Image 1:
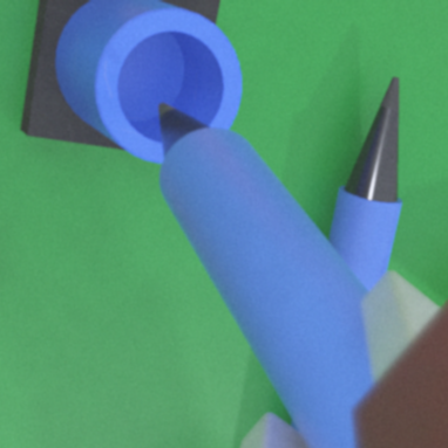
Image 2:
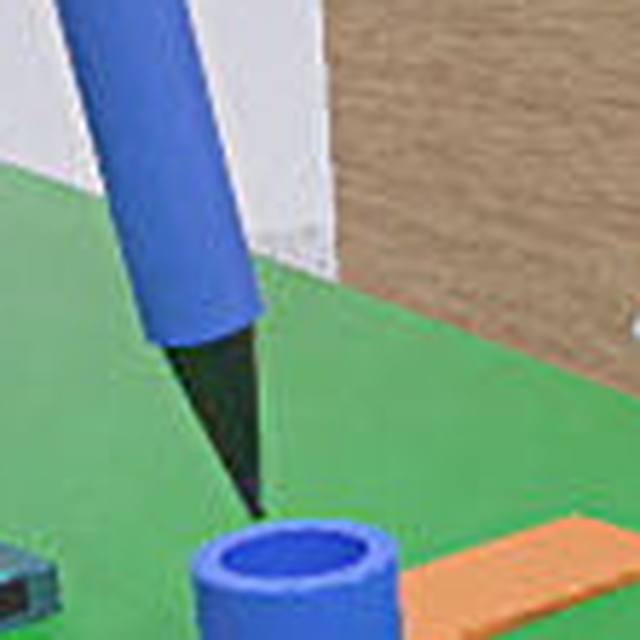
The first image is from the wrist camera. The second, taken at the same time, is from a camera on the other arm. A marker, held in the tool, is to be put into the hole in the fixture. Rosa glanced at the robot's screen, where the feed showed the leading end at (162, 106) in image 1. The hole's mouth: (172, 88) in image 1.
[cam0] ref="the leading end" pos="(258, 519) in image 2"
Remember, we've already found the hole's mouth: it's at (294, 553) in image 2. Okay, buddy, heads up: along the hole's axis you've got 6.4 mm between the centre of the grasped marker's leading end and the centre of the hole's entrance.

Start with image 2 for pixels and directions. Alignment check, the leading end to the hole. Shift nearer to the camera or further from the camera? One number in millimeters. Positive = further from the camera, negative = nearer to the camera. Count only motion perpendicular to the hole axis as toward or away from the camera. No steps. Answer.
+0.6
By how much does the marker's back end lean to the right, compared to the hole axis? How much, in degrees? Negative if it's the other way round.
-10
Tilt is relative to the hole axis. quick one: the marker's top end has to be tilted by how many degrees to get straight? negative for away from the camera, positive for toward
-7°
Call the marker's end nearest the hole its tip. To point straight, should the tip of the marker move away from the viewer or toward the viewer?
toward
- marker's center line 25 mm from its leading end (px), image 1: (196, 155)
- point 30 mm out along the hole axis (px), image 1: (231, 118)
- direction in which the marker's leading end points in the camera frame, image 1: [-0.43, -0.54, 0.72]
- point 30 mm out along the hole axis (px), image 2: (280, 370)
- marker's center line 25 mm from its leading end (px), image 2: (218, 375)
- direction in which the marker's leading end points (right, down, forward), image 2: [0.19, 0.86, 0.48]
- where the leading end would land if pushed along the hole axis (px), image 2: (261, 557)
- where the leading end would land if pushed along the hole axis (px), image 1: (151, 100)
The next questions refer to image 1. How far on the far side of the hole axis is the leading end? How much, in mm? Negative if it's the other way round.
-3.0
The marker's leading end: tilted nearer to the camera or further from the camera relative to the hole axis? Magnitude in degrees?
1° further
